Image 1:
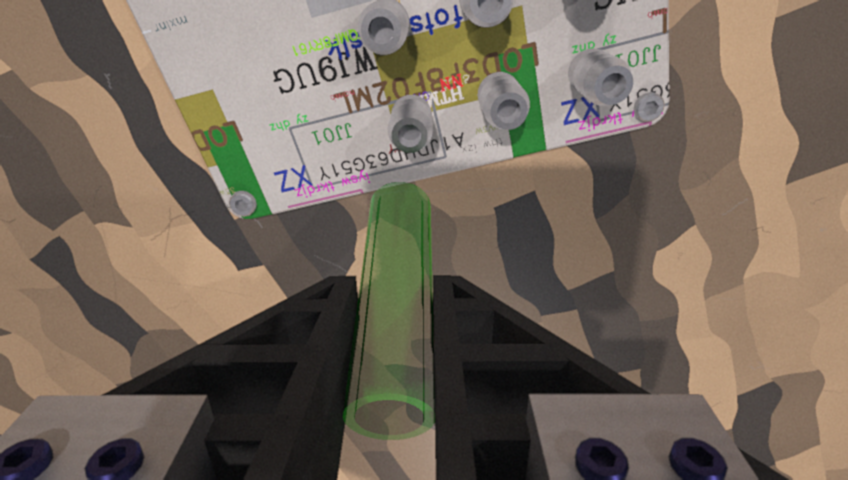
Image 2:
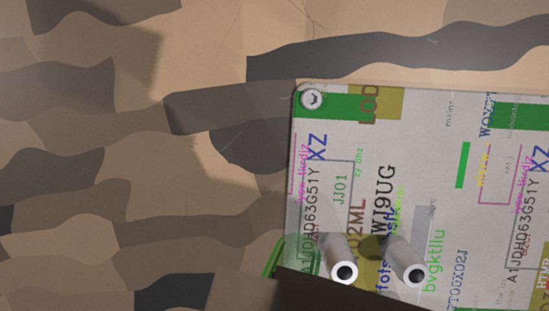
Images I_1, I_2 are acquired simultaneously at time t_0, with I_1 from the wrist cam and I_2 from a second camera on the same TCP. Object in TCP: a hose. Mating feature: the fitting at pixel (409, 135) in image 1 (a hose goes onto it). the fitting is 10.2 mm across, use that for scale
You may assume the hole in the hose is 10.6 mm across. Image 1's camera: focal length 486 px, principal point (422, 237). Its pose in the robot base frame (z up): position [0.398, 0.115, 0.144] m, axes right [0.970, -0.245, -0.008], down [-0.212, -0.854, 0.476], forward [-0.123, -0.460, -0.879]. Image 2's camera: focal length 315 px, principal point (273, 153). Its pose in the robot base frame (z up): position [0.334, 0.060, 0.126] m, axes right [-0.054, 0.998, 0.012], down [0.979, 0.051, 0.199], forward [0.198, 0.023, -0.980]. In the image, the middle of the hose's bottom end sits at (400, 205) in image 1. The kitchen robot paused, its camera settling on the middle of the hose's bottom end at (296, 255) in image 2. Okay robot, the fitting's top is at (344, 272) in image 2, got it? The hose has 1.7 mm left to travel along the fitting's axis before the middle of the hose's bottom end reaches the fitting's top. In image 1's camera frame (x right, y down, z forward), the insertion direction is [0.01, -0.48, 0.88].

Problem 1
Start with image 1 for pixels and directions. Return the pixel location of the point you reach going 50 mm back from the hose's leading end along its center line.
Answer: (390, 404)
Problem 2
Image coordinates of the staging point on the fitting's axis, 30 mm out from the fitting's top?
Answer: (403, 189)
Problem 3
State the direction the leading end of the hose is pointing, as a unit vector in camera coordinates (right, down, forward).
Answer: [0.00, -0.66, 0.75]
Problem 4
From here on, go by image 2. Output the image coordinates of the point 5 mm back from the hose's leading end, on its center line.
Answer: (294, 263)
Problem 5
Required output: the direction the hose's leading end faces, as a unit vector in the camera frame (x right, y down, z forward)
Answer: [0.21, -0.14, 0.97]
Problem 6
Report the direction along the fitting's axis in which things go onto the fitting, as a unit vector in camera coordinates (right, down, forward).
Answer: [-0.01, -0.20, 0.98]
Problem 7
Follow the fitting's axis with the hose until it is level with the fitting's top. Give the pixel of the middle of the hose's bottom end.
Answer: (296, 252)
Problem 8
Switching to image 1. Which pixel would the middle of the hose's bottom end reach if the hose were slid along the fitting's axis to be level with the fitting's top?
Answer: (400, 202)
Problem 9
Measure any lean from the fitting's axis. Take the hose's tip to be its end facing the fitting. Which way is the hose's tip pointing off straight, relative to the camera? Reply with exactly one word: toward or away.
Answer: toward
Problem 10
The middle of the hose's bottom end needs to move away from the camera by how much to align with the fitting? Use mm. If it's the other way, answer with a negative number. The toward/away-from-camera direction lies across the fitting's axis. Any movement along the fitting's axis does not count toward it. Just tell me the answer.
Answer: -16.2
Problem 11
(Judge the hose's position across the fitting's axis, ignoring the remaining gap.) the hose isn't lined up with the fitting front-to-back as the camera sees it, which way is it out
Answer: back, away from the camera
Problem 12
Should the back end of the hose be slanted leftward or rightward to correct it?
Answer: It should be slanted leftward.
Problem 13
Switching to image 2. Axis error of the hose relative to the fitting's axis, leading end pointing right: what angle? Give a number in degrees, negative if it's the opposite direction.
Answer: 11
